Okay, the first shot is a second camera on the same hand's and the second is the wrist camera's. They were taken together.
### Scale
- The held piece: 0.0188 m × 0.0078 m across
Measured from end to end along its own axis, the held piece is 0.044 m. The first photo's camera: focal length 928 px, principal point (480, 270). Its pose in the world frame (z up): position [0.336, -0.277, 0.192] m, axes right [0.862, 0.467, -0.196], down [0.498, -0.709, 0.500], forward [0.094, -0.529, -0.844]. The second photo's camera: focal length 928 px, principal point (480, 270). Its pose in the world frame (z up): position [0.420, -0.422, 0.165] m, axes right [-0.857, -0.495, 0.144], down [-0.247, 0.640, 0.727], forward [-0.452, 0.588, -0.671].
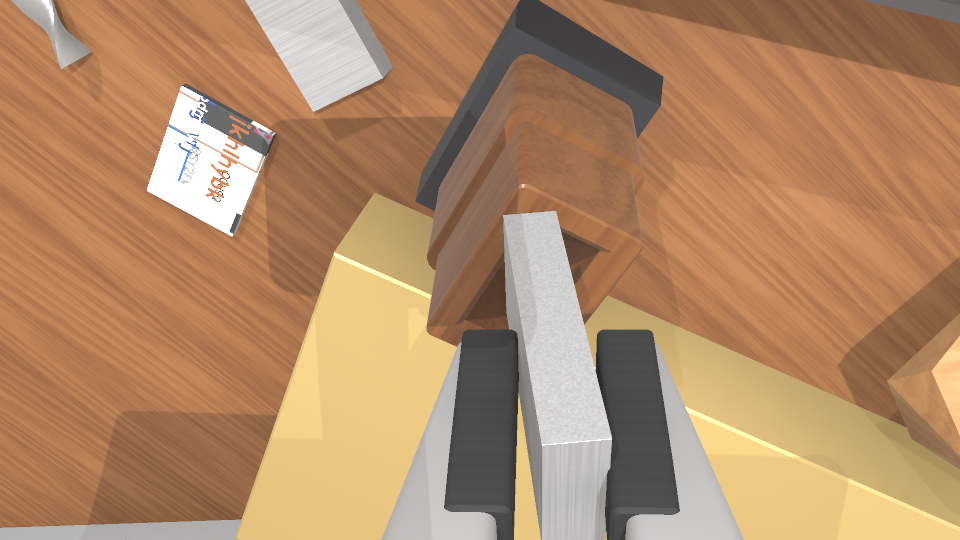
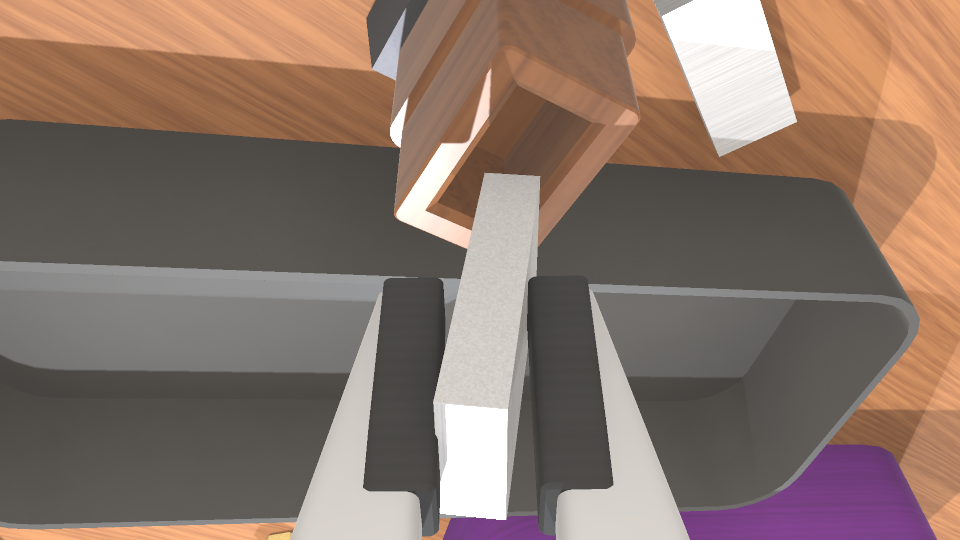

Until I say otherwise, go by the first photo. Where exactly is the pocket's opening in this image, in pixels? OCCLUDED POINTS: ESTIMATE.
(530, 290)
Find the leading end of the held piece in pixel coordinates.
(530, 263)
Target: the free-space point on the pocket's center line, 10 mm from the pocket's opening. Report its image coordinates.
(529, 329)
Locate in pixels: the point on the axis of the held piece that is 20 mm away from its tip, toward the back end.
(547, 353)
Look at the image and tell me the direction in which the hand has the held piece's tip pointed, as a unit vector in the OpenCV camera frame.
[-0.08, -0.62, 0.78]
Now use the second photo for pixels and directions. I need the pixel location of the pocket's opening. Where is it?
(512, 169)
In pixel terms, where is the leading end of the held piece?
(511, 228)
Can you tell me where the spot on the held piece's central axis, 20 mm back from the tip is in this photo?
(496, 319)
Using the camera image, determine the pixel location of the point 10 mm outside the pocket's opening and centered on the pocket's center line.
(514, 213)
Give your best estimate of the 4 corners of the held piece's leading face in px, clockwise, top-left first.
(484, 172), (540, 175), (536, 280), (485, 276)
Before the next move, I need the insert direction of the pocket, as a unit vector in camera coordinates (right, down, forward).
[0.00, -0.68, 0.73]
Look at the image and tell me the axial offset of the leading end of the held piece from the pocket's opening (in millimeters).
3.7
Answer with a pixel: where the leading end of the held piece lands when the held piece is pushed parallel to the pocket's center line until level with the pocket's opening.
(510, 212)
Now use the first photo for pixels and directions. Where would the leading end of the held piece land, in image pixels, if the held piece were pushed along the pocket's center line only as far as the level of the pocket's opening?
(530, 249)
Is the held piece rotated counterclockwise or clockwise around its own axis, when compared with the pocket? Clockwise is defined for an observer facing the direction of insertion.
counterclockwise
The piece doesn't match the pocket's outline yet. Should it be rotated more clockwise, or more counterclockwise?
It should be rotated more clockwise.
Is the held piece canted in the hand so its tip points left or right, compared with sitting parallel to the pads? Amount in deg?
7° left
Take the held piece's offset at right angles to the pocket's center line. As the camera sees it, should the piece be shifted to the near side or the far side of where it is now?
the far side
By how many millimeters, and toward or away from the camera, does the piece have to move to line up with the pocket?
8.0 mm away from the camera.
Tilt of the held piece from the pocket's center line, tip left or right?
left
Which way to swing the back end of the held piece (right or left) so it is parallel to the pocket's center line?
left
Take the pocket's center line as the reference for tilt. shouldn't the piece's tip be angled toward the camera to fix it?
no
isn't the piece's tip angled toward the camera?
yes
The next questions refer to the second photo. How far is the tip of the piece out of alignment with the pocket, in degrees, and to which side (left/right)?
7 degrees, right
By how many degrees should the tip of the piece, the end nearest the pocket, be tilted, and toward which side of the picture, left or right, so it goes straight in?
7° to the left
